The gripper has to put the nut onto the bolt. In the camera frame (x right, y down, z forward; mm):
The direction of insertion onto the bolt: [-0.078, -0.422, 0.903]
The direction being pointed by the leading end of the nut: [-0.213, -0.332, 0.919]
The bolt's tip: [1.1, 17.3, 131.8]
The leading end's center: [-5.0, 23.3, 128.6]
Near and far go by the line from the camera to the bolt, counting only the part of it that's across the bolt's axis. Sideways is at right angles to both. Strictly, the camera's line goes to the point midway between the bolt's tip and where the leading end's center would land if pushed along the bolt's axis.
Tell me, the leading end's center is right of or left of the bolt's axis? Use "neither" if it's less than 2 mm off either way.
Left

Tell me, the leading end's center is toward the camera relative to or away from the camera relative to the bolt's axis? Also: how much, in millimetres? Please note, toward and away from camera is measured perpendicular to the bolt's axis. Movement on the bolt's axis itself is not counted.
Away, 3.5 mm

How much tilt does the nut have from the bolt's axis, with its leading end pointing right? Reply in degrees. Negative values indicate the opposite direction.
-8

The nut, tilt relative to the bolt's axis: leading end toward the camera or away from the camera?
Away
